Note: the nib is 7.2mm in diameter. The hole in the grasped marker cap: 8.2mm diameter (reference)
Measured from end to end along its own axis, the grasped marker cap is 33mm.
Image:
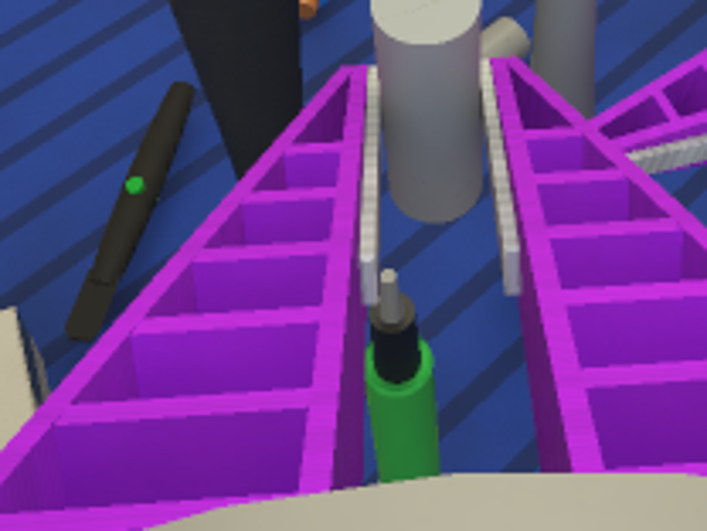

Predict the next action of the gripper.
Move the grasped marker cap 7 mm left and 1 mm toward the camera. Then push it straight on.

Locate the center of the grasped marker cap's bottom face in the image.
(435, 183)

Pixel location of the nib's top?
(387, 276)

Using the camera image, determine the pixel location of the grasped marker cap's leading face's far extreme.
(431, 145)

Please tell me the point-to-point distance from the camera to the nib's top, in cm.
17.4 cm

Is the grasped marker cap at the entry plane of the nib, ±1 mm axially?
No

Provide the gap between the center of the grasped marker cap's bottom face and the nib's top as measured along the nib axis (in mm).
19 mm

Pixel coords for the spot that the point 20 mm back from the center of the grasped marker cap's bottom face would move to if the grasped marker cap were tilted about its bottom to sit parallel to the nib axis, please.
(430, 82)

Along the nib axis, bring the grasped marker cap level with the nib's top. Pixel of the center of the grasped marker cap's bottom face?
(440, 265)

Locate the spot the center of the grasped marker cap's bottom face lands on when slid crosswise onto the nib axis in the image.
(378, 194)
